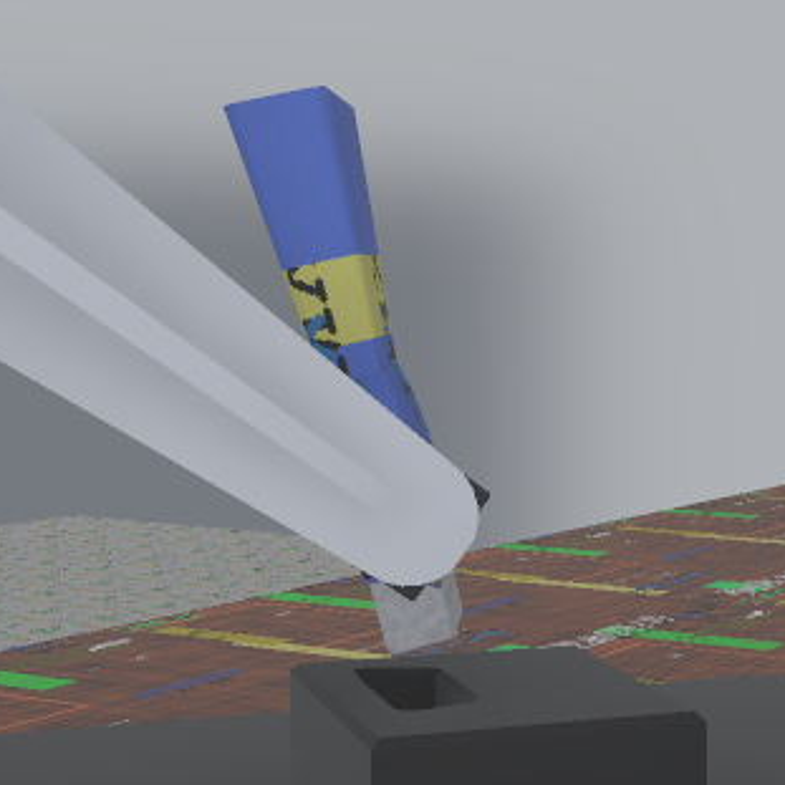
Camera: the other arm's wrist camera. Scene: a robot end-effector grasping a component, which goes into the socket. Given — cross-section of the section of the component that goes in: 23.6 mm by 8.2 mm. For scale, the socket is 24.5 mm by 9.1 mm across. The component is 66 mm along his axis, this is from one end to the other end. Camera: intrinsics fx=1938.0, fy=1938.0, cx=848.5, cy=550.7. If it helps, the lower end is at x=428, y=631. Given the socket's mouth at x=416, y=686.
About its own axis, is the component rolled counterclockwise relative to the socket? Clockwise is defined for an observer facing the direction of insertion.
no

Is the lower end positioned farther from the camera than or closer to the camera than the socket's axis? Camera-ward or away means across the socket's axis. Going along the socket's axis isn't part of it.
farther

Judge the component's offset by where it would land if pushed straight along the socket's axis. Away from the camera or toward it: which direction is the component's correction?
Toward the camera.
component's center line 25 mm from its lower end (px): x=378, y=439
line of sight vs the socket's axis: 78 degrees
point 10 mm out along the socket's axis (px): x=415, y=606
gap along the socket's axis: 6 mm
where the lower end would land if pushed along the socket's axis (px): x=428, y=676
